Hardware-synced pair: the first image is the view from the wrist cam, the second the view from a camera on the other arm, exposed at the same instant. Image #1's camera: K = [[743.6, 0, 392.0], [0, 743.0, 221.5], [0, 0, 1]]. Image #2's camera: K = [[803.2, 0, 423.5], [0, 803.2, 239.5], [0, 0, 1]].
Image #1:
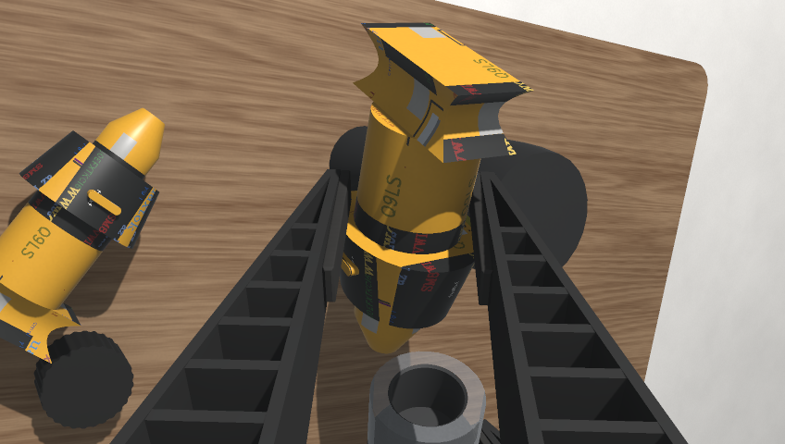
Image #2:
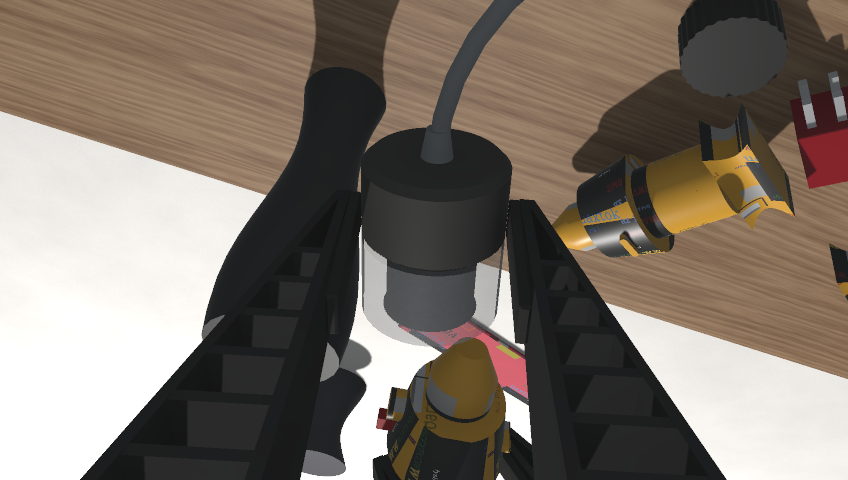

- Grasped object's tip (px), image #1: [383, 342]
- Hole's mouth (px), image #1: [427, 394]
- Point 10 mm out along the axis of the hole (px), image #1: [431, 367]
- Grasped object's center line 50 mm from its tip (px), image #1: [420, 162]
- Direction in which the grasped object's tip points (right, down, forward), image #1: [-0.16, 0.84, 0.52]
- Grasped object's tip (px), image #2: [472, 348]
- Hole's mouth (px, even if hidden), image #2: [429, 302]
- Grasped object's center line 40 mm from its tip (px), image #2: [441, 457]
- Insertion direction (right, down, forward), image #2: [0.04, -0.84, -0.54]
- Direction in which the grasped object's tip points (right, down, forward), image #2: [0.17, -0.81, -0.56]
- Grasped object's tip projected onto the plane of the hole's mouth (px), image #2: [477, 288]
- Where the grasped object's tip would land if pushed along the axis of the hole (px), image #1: [380, 390]

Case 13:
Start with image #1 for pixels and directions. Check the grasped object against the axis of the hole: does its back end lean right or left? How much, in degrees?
Right, 5.9°

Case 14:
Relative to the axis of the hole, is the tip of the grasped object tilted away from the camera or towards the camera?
Towards

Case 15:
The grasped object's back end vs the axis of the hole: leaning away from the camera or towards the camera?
Away
